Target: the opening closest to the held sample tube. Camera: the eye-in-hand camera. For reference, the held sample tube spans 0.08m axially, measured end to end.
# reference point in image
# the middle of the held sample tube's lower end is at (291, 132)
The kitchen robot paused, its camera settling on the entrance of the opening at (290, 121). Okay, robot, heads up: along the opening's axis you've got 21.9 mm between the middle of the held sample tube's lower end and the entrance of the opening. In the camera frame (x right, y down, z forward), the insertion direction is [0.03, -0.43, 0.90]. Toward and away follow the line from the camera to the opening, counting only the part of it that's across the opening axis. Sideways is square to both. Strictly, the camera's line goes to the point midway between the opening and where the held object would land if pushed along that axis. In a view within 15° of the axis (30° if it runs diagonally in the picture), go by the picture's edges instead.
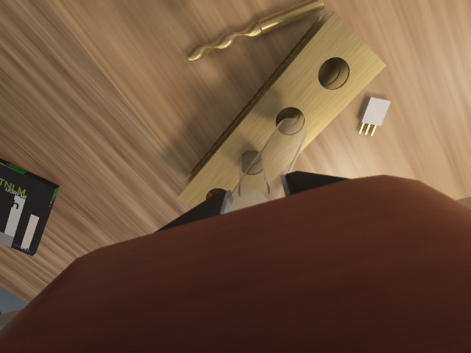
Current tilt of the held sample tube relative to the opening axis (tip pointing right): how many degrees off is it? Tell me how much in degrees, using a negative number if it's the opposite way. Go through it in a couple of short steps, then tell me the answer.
Tip at (291, 132)
50 mm back along its center line: (269, 171)
If it were straight, that would be at (307, 162)
The difference has a component of 38.0 px left
At about 2.07 px/mm, that's 38.0 / 2.07 = 18.4 mm
Its rear end leans asin(18.4 / 50) = 22° that way, so its tip points right
Answer: +22
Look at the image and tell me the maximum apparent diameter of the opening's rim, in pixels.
30
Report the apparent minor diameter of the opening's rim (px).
27
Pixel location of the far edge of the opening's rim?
(296, 133)
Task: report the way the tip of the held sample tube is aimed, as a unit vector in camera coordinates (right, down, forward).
[0.37, -0.52, 0.77]
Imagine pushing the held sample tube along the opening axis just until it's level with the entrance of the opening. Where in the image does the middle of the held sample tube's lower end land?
(287, 122)
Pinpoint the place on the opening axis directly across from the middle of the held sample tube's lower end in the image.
(294, 130)
